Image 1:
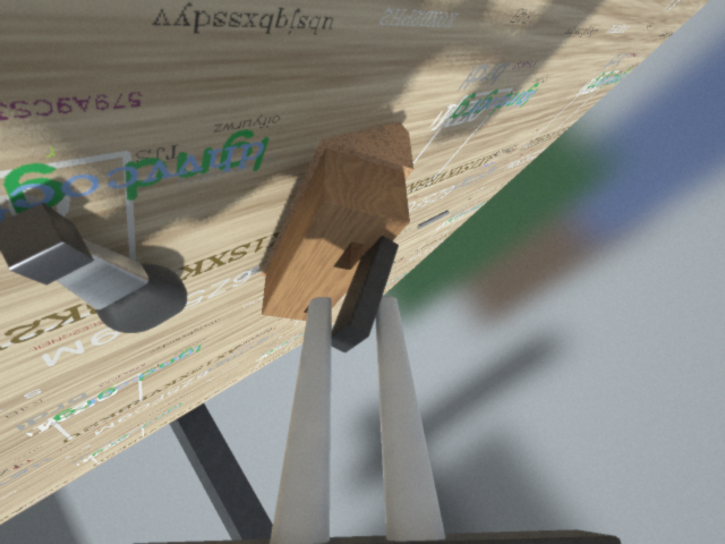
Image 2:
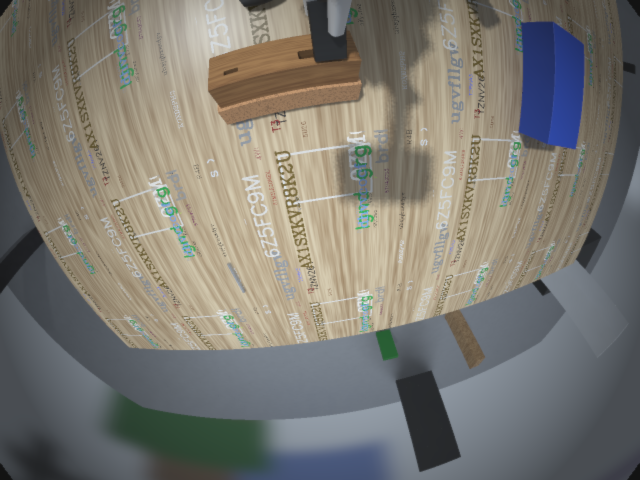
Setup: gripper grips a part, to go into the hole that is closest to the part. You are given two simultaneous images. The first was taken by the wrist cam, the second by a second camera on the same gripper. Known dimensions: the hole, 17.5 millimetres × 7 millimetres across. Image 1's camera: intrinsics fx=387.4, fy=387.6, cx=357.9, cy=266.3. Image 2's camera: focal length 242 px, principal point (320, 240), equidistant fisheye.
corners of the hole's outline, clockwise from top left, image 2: (297, 51), (328, 47), (330, 55), (298, 59)
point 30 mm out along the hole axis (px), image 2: (311, 12)
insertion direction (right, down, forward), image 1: [-0.02, -0.86, 0.51]
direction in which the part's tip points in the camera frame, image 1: [0.30, -0.75, 0.59]
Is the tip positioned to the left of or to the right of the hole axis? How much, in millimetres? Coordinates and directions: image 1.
right, 9.5 mm
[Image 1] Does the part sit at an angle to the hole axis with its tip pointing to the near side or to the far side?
far side
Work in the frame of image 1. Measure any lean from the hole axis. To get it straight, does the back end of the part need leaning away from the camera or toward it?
Away from the camera
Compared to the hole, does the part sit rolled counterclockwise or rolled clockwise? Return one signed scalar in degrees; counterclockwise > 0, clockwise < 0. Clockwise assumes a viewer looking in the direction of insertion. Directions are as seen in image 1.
-1
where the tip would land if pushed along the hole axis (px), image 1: (378, 249)
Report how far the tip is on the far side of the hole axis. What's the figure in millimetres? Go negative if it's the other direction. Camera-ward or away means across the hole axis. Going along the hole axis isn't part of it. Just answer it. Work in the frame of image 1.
-4.1
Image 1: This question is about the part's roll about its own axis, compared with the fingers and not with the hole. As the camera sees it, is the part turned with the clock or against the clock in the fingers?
with
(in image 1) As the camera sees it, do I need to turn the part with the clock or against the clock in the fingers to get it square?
against
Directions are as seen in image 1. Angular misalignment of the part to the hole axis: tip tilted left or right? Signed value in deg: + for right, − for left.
18
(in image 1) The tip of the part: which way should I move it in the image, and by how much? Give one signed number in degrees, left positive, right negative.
18°
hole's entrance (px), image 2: (313, 53)
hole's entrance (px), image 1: (350, 256)
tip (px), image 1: (378, 253)
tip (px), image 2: (330, 57)
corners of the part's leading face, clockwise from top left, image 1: (382, 234), (400, 245), (375, 269), (359, 260)
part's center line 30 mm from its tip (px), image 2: (326, 7)
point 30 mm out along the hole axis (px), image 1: (352, 339)
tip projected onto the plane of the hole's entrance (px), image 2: (330, 59)
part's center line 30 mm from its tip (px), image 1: (350, 328)
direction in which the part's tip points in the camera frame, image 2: [0.09, 0.36, 0.93]
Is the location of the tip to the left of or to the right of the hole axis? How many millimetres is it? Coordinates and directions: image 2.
right, 8.8 mm
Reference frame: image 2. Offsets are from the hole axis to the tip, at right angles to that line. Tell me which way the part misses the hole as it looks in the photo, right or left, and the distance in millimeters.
Right, 8.8 millimeters
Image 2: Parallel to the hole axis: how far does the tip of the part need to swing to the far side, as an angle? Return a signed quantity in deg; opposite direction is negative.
20
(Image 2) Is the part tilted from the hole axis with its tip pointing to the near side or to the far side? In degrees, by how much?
near side, 20 degrees
